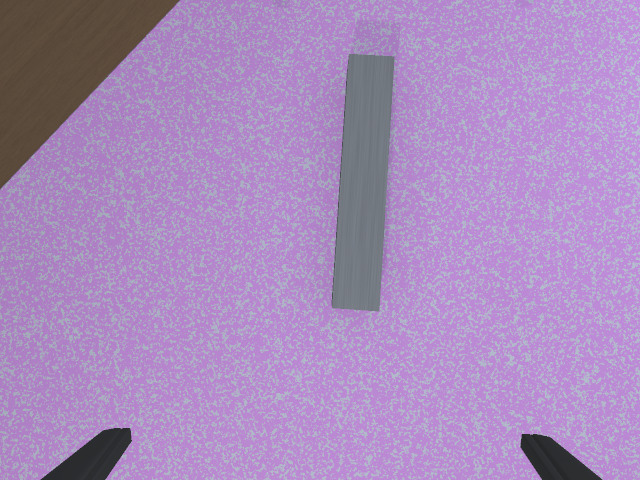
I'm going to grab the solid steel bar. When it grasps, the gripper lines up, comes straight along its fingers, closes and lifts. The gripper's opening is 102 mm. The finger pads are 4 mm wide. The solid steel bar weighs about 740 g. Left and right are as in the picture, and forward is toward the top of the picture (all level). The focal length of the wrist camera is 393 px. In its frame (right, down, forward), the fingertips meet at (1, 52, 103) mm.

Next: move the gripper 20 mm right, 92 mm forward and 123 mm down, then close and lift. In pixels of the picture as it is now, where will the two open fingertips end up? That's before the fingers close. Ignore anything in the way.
(272, 182) and (446, 183)

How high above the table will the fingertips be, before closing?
19 mm

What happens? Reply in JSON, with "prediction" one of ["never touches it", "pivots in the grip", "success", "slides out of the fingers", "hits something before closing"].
{"prediction": "success"}

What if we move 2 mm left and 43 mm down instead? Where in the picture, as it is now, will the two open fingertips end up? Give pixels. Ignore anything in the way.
(183, 383) and (457, 386)

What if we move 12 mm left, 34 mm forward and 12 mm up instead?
(61, 311) and (492, 315)

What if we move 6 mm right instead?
(154, 433) and (543, 439)

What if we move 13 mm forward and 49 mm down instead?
(194, 345) and (456, 348)
